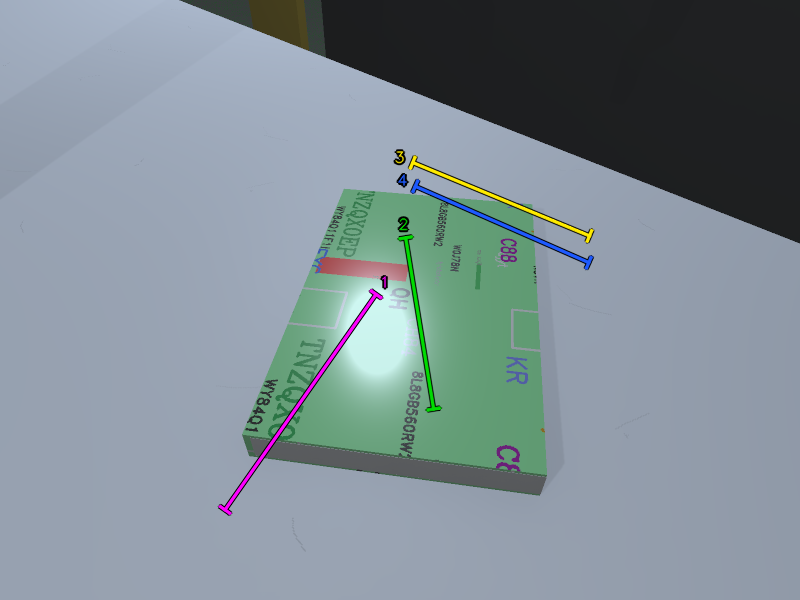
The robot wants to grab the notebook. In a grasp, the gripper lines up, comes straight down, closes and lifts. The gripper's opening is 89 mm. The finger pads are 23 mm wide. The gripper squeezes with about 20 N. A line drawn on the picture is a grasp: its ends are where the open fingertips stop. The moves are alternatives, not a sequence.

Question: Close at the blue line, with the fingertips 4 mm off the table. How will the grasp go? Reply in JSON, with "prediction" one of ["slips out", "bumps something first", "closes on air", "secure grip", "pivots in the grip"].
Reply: {"prediction": "slips out"}

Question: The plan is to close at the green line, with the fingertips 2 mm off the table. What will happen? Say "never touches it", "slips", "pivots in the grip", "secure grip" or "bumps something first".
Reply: bumps something first

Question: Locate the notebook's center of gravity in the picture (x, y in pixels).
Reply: (418, 305)
